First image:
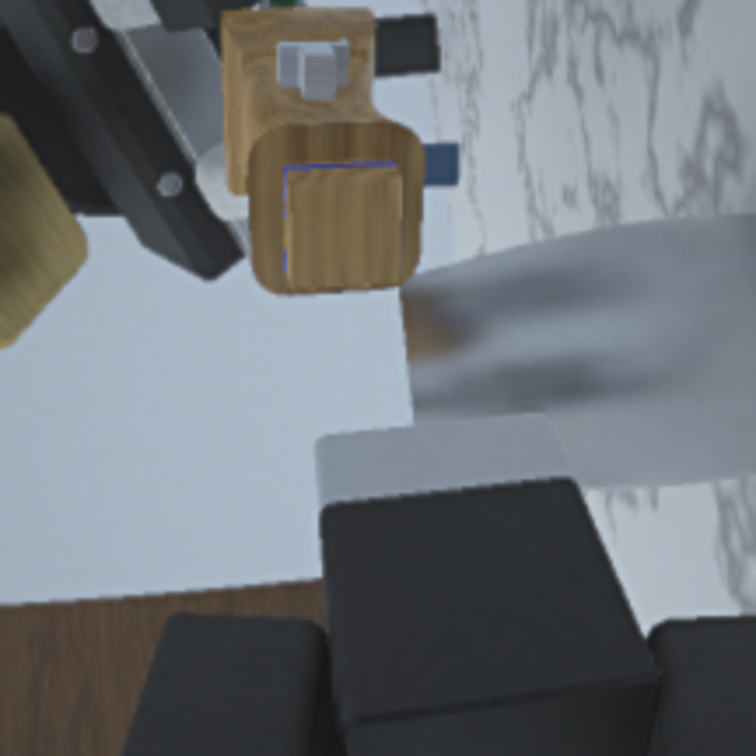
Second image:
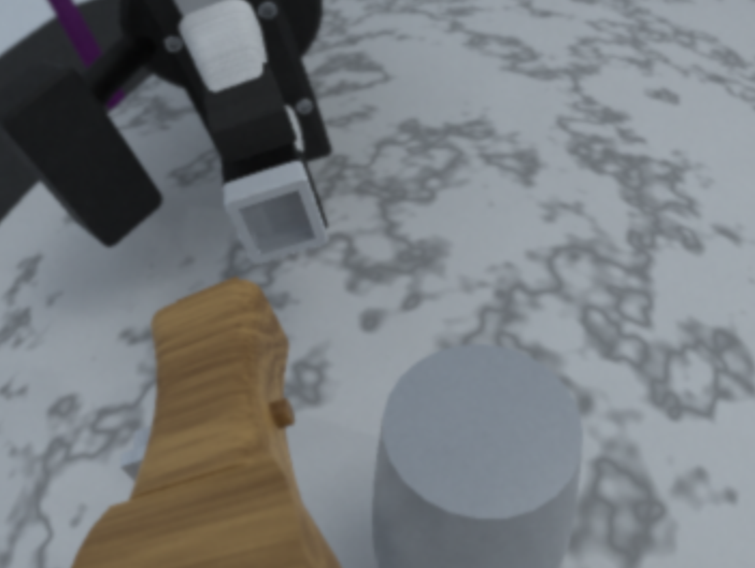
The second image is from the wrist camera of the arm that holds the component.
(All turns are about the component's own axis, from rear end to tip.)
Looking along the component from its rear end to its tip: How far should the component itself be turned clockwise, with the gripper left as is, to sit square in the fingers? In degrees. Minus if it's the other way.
26

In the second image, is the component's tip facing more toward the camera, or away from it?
away

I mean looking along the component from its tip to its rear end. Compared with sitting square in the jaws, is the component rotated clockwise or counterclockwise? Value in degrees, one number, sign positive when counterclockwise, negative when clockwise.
-26
